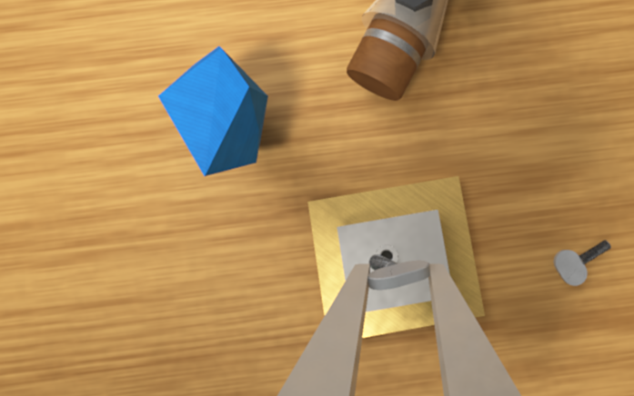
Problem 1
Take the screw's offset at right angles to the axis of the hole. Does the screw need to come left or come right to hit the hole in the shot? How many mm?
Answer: Right, 2 mm

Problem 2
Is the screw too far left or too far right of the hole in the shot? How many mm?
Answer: Left, 2 mm

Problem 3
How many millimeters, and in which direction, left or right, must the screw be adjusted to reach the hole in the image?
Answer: 2 mm, right

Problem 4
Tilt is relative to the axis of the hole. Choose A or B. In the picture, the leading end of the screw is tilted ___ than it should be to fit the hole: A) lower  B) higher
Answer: B

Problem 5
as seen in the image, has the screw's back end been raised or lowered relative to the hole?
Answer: it's been lowered.

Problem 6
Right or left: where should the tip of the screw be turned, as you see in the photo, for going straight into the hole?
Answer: right

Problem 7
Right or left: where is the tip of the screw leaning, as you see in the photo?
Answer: left

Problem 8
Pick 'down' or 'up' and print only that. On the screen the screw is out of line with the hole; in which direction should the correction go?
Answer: down

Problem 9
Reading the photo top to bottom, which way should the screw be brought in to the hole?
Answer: Toward the bottom
